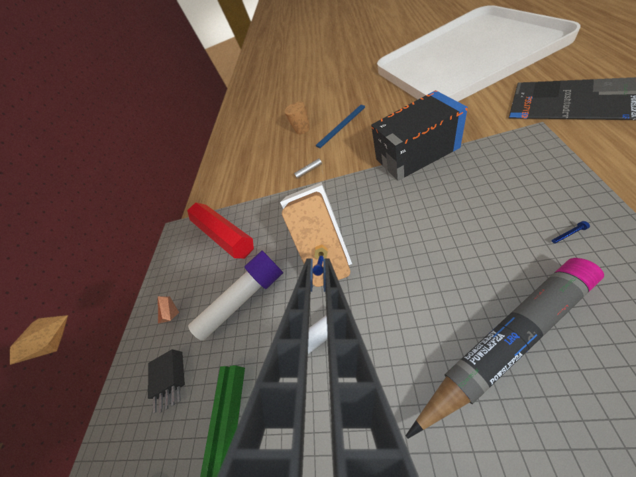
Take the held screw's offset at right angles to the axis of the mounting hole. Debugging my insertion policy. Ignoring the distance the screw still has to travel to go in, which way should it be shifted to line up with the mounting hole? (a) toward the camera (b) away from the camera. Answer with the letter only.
b

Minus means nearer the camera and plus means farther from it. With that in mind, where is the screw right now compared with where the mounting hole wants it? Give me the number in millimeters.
-2.9 mm

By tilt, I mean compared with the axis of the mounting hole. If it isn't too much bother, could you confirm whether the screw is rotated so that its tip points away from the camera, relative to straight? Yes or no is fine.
Yes

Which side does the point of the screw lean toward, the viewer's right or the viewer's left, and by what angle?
The viewer's right, 5°

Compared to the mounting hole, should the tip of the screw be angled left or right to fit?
Left.
